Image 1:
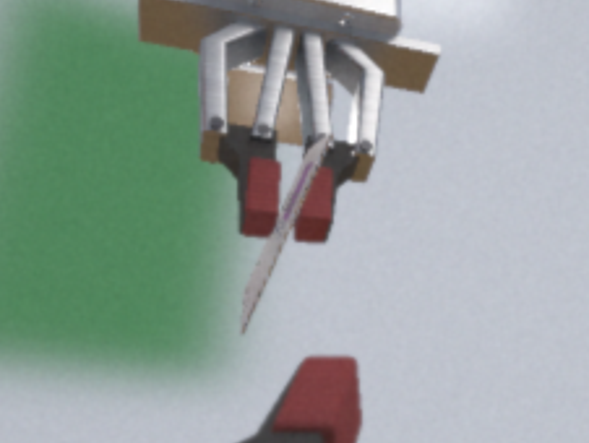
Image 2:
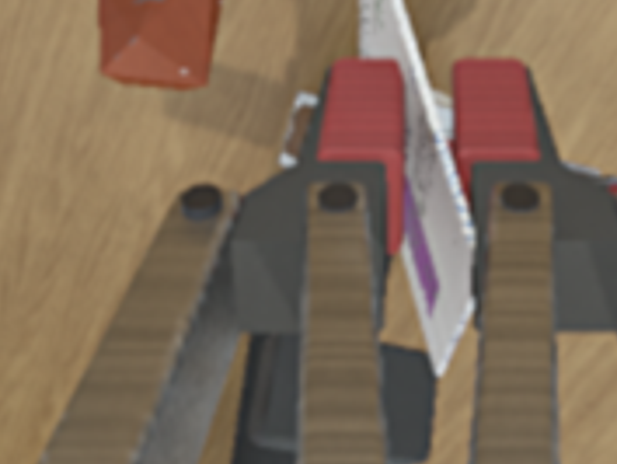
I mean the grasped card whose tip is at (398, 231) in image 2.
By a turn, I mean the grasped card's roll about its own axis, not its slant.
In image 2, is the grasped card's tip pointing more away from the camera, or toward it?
away
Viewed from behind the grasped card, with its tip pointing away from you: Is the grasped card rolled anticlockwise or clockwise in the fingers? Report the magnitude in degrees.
anticlockwise, 17°
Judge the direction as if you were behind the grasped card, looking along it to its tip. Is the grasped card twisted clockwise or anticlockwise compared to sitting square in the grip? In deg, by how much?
anticlockwise, 17°
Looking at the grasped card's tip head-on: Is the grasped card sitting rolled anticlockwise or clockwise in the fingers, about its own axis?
clockwise
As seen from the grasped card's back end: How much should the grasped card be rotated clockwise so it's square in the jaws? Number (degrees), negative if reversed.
+17
